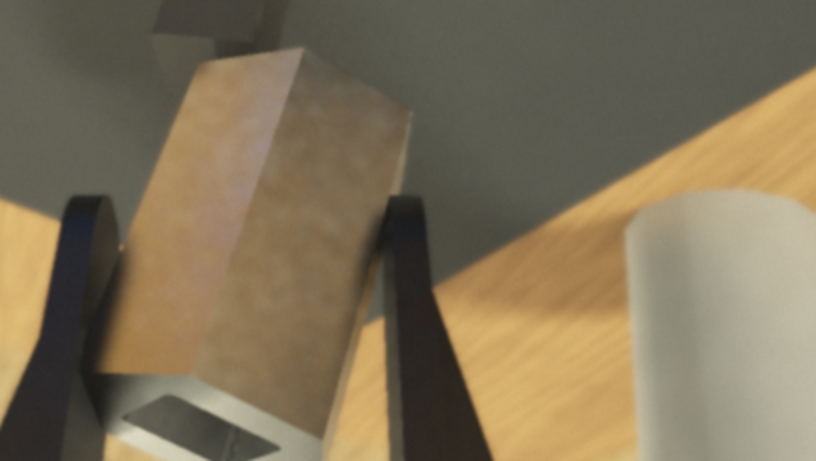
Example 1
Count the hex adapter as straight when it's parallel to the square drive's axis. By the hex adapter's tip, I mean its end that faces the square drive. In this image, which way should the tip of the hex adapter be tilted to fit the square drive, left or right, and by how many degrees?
Left, 5.7 degrees

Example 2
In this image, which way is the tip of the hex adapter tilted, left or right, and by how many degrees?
Right, 5.7 degrees

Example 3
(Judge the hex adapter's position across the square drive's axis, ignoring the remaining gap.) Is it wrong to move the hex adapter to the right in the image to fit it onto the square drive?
Yes

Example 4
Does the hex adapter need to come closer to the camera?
Yes.

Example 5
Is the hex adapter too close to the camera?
No.

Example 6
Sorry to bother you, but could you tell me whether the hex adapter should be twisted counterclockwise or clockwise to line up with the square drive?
Counterclockwise

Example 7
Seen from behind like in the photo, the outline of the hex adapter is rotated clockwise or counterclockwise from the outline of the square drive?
clockwise
